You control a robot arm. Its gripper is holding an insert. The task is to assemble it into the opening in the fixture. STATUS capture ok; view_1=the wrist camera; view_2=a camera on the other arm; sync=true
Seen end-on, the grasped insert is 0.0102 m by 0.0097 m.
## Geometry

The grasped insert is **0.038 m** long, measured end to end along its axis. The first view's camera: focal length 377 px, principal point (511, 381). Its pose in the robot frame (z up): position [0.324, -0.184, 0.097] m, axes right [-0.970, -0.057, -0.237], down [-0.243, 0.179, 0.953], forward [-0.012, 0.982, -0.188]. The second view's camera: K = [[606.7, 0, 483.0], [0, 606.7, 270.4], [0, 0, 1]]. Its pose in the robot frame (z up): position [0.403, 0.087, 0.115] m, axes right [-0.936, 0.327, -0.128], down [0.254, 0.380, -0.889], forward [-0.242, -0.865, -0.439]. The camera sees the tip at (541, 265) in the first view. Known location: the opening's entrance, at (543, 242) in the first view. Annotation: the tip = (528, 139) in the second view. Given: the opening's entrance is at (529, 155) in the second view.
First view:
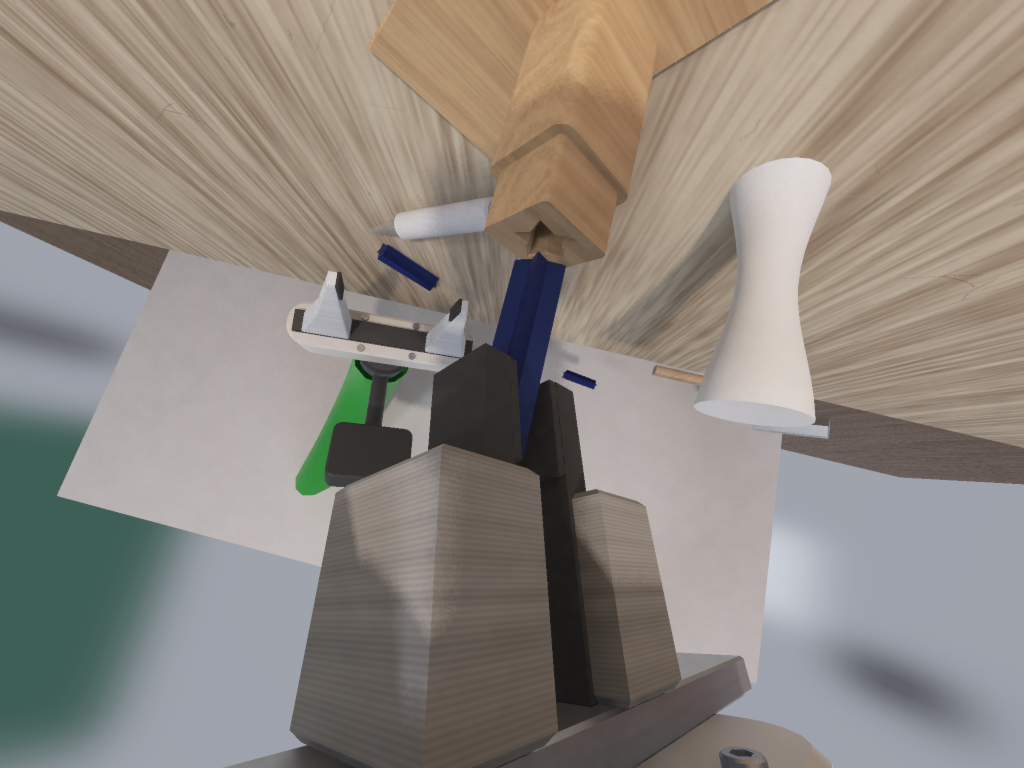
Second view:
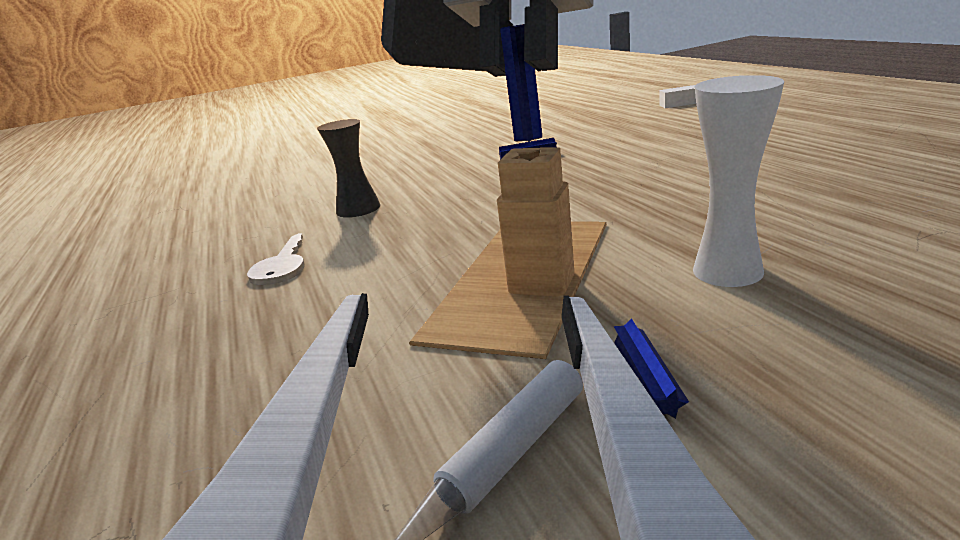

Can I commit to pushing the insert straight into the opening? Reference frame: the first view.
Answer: No. Swing the insert's back end 4 deg further from the camera, pivoting on its tip. Shift the insert 0.6 mm to the left and 0.8 mm further from the camera. Then slide it straight in.
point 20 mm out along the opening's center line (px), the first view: (521, 333)
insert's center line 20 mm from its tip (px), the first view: (518, 358)
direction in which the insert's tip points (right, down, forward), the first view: [0.23, -0.94, 0.26]
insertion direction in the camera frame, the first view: [0.24, -0.95, 0.19]
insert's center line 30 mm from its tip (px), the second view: (518, 51)
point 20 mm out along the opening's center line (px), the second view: (523, 99)
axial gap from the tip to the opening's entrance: 5.5 mm
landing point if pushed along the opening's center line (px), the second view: (530, 154)
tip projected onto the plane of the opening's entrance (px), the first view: (547, 241)
